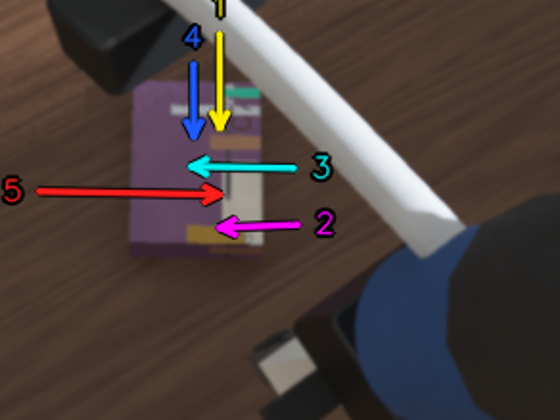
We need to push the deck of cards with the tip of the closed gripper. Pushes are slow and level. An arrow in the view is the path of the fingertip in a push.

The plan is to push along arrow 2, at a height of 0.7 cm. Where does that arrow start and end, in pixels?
From (298, 224) to (219, 227)

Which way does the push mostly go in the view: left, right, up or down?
left

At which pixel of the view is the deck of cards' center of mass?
(195, 168)

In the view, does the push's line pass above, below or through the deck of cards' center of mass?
Below it

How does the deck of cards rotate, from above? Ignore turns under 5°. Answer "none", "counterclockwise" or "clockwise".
clockwise
